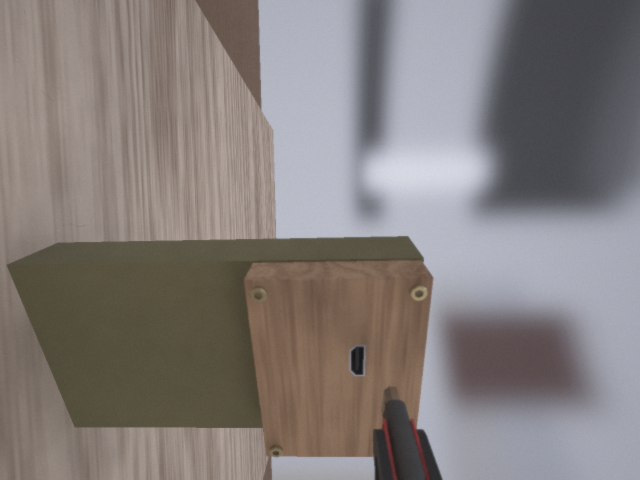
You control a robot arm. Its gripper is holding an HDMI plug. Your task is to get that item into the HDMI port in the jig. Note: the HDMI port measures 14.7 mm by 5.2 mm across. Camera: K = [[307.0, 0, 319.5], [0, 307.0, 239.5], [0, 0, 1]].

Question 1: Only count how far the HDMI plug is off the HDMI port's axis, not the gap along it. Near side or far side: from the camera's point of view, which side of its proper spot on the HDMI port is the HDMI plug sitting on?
Far side

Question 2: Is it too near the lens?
No

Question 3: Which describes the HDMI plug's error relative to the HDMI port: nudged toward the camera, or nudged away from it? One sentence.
It's nudged away from the camera.

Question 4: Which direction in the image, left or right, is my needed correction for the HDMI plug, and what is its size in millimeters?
Left, 9.5 mm

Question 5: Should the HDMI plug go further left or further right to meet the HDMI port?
left

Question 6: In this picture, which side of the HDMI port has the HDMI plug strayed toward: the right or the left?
It has strayed toward the right.

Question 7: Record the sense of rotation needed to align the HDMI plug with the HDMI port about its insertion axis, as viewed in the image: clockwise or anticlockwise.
anticlockwise

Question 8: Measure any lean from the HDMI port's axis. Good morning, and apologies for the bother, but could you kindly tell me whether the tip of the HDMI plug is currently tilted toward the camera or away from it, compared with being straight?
Away

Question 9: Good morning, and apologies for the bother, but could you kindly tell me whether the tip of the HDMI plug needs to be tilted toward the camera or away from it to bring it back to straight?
Toward

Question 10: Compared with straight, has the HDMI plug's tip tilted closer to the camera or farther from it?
Farther from the camera.
